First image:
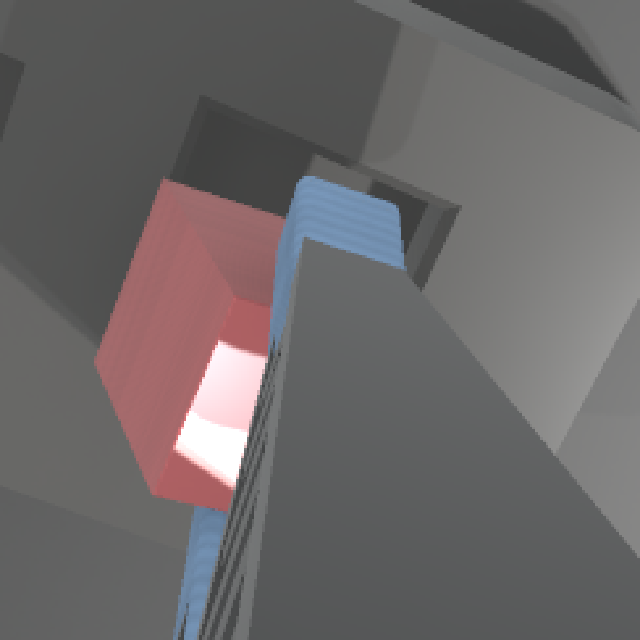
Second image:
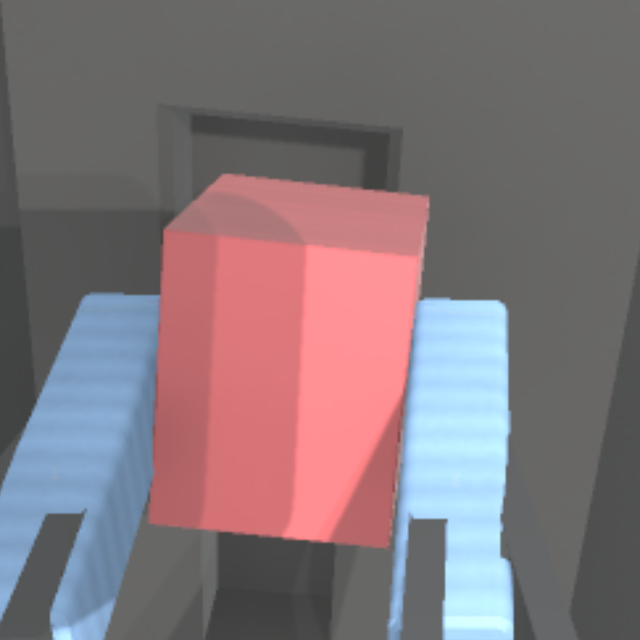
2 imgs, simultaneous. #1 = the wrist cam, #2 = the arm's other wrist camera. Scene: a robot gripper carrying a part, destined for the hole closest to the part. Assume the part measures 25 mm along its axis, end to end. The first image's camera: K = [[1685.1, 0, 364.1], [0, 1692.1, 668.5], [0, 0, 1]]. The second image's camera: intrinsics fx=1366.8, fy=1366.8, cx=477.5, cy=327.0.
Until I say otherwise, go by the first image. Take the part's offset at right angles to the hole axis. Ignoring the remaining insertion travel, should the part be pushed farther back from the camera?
No.
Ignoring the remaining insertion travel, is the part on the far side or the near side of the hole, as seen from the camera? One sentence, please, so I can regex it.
It is on the far side.
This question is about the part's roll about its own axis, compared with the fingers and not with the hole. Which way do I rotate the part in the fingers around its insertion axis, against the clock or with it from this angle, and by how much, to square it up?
Against the clock, 5°
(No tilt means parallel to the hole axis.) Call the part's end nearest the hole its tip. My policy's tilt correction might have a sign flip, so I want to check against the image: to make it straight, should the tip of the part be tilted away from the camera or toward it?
The tip should be tilted away from the camera.
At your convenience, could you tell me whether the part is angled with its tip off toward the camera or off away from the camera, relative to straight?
Toward
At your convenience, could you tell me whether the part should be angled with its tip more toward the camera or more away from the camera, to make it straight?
Away
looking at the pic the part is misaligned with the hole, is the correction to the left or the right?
to the right
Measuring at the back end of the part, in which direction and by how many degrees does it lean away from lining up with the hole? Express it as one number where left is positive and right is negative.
-17°
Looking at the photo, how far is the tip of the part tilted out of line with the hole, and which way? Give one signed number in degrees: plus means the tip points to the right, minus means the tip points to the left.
-17°
